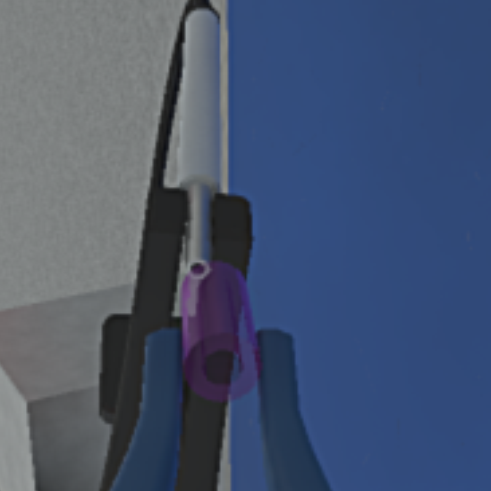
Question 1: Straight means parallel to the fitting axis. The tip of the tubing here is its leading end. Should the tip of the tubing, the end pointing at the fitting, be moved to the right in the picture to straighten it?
Yes

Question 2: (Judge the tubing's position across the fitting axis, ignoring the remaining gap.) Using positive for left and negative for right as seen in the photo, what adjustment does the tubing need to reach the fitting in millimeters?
+3 mm

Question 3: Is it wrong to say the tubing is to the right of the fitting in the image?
No

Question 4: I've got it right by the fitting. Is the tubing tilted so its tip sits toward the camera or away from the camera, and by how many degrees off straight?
Tip away from the camera, 13°
